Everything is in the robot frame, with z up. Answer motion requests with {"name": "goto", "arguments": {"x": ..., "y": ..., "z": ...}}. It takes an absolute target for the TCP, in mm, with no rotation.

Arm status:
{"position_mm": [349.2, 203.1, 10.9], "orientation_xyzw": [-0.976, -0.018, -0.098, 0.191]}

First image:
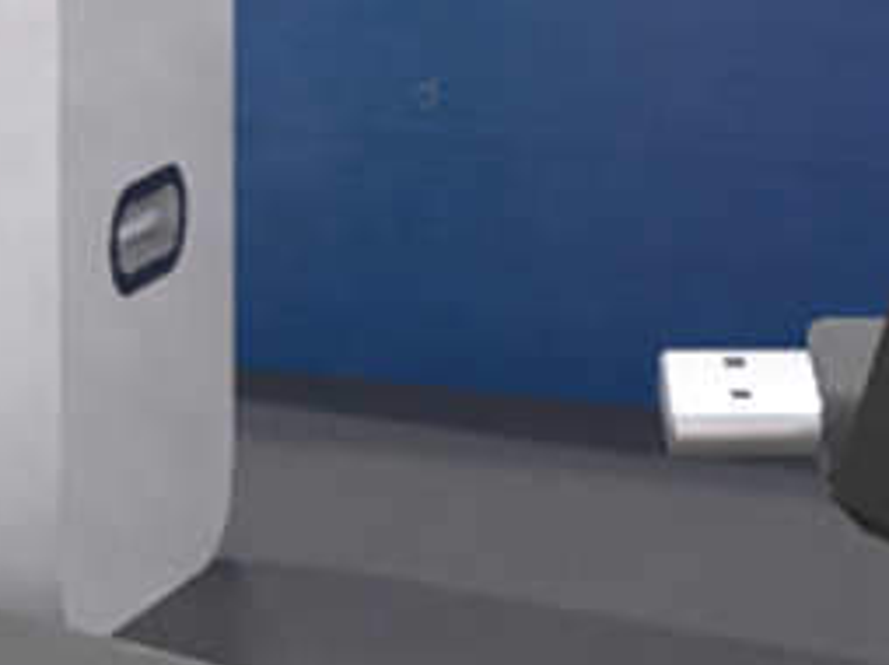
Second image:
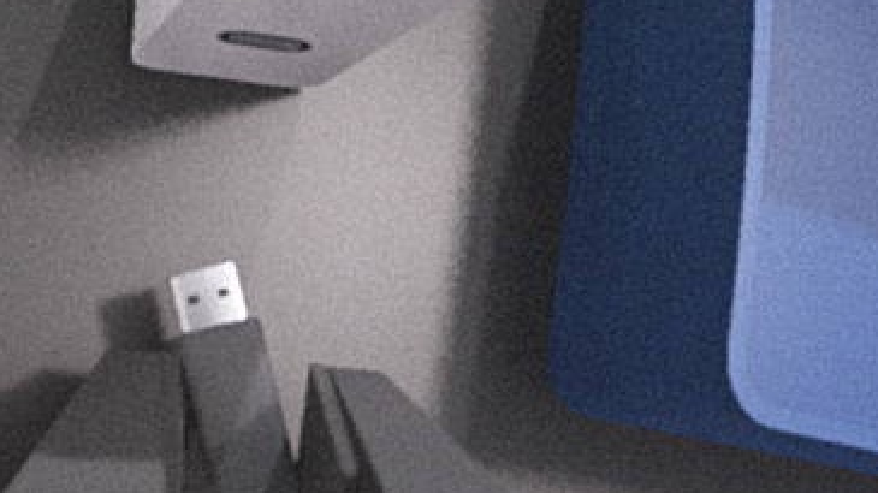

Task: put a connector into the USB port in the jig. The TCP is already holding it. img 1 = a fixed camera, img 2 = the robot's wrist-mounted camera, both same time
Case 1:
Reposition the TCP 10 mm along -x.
{"name": "goto", "arguments": {"x": 339.2, "y": 203.1, "z": 10.9}}
